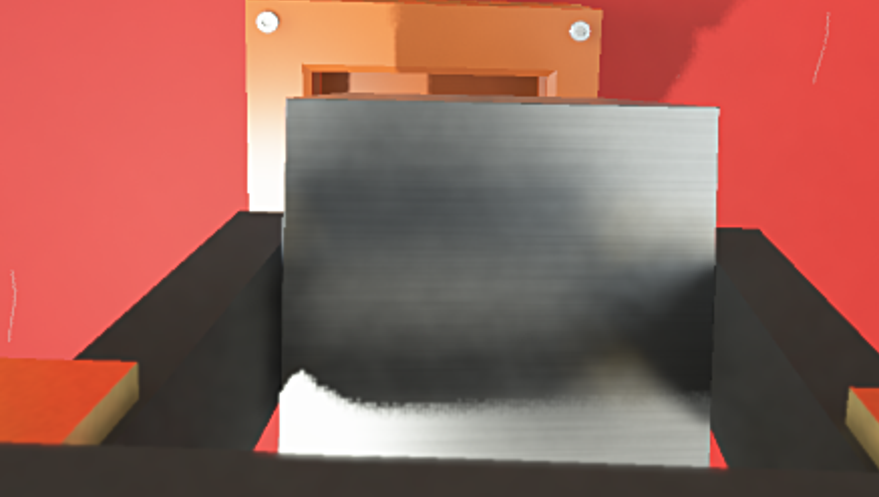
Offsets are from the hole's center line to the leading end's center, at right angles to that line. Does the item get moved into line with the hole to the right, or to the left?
left
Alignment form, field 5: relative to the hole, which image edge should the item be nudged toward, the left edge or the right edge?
Left edge
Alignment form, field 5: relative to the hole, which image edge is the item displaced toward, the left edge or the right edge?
Right edge
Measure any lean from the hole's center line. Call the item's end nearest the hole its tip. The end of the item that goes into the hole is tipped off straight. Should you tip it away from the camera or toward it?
toward
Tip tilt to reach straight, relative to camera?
9° toward the camera.
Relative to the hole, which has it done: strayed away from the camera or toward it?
toward
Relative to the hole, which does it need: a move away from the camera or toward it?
away
